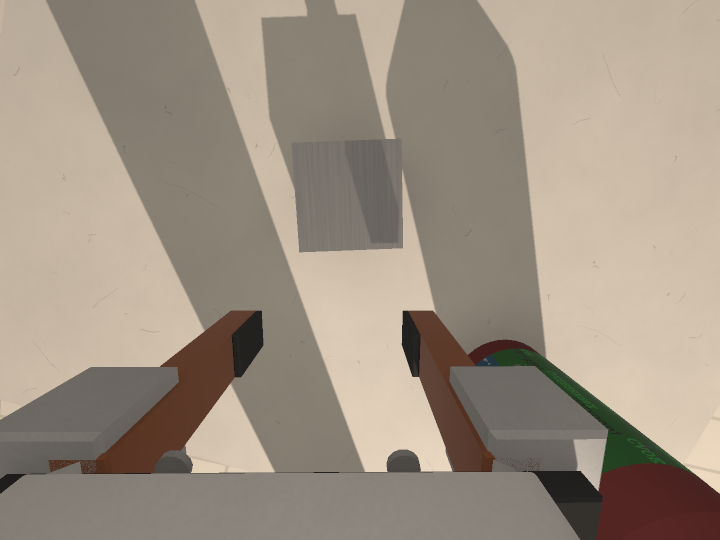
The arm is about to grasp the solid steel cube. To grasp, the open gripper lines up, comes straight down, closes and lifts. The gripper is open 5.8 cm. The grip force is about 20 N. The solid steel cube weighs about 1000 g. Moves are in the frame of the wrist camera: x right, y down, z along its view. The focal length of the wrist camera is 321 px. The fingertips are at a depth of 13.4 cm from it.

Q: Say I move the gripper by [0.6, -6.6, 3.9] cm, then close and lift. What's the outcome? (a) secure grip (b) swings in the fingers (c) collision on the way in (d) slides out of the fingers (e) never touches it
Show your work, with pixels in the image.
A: Open fingertips: [296, 192] and [403, 192]
Their height above the table: 2.8 cm
Way in: clear.
The fingers overlap it by 2.3 cm from their tips.
Width at the pads: 5.0 cm
Once gripped, the pads press on it head-on.
Weight: about 1000 g
Center of mass: [350, 199], 0.4 cm horizontally from the middle of where it's gripped
The pads can hold that.
Answer: a

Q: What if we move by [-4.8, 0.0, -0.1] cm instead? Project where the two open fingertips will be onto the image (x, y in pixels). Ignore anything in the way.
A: [146, 328] and [286, 328]

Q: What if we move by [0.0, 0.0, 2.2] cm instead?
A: [276, 319] and [396, 319]
